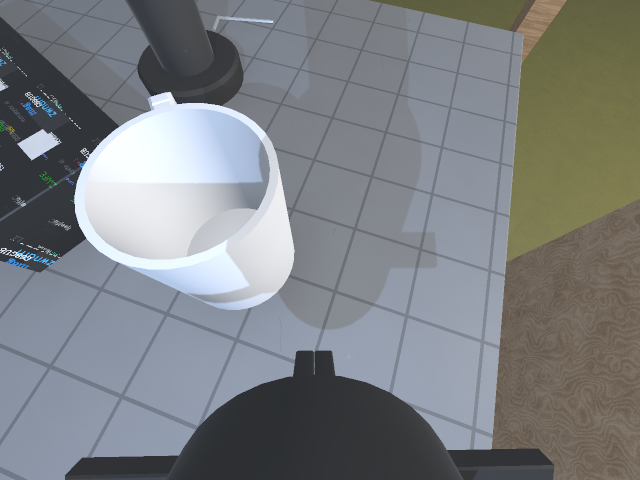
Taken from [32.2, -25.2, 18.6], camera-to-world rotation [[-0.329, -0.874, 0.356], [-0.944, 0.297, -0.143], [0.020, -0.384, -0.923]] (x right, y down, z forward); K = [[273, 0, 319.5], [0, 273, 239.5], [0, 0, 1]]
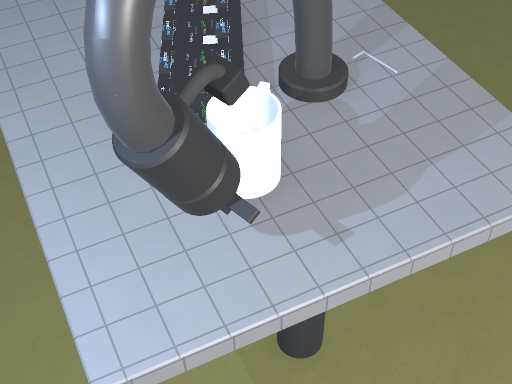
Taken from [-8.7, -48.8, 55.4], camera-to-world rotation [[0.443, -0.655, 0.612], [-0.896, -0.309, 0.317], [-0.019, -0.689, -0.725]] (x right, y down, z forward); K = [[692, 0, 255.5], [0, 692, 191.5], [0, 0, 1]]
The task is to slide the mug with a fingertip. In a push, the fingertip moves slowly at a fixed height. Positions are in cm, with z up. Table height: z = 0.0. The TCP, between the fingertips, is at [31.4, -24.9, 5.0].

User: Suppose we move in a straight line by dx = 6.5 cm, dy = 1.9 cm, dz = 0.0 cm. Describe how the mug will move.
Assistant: It slides along with almost no turn.

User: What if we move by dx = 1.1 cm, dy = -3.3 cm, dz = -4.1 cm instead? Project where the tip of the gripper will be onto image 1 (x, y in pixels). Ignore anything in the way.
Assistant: [358, 331]

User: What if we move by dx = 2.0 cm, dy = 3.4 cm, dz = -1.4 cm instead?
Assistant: [236, 353]

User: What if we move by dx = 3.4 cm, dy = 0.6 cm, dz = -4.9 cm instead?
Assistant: [288, 316]

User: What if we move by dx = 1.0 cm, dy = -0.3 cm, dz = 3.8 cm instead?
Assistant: [311, 344]

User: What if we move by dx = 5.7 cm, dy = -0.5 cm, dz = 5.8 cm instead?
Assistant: [272, 197]

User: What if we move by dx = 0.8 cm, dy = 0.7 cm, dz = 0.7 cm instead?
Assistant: [293, 360]

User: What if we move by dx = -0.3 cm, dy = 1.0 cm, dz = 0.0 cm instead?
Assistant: [294, 389]
